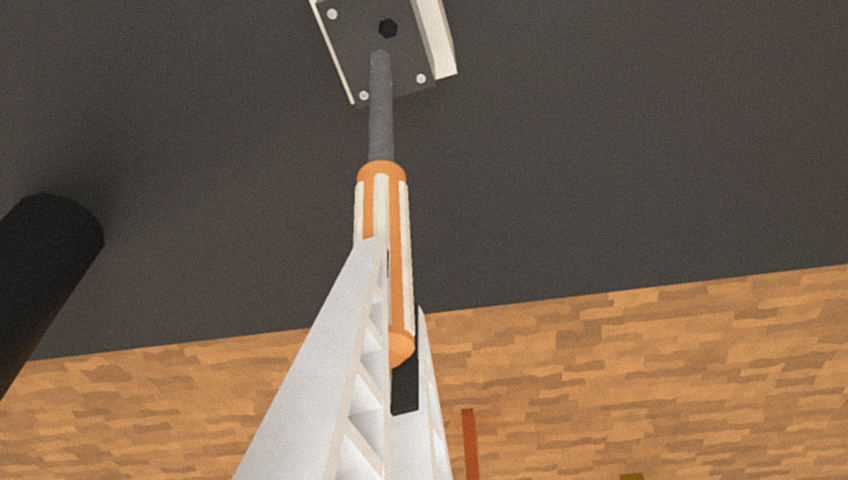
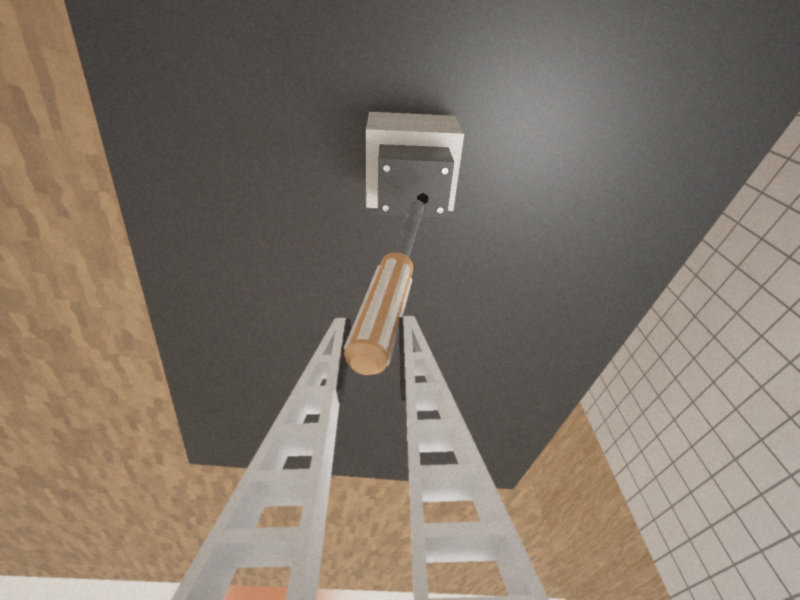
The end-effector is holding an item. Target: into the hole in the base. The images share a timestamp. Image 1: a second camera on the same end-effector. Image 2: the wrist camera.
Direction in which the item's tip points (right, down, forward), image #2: [0.17, -0.59, 0.79]
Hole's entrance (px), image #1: [387, 28]
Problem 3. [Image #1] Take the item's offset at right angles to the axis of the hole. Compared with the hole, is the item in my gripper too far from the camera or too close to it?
It's too far from the camera.
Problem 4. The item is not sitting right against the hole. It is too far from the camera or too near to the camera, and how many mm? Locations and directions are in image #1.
Too far from the camera, by 5.7 mm.
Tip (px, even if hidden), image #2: [417, 205]
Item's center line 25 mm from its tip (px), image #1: [380, 93]
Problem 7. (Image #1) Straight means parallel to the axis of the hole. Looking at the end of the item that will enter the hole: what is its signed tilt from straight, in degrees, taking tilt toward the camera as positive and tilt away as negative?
10°
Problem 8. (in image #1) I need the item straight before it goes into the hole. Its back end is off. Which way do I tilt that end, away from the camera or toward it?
Toward the camera.
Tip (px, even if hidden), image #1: [380, 57]
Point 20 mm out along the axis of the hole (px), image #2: [424, 212]
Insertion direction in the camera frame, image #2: [-0.02, -0.62, 0.79]
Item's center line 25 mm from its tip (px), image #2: [411, 223]
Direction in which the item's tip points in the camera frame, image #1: [-0.06, -0.75, 0.66]
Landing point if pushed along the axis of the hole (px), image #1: [382, 41]
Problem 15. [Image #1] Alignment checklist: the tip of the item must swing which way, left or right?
right
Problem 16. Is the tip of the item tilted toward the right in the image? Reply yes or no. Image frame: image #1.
no
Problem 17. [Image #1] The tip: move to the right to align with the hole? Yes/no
Yes
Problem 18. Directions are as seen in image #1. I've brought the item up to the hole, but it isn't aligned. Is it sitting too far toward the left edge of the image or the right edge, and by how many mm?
The left edge, 1.4 mm
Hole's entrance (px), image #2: [422, 199]
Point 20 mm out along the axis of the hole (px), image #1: [385, 44]
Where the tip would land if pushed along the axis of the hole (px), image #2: [416, 193]
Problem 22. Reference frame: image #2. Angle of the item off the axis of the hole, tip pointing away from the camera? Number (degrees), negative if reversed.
+3
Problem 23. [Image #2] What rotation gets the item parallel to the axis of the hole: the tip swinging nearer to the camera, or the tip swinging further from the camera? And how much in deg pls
Nearer, 3 degrees
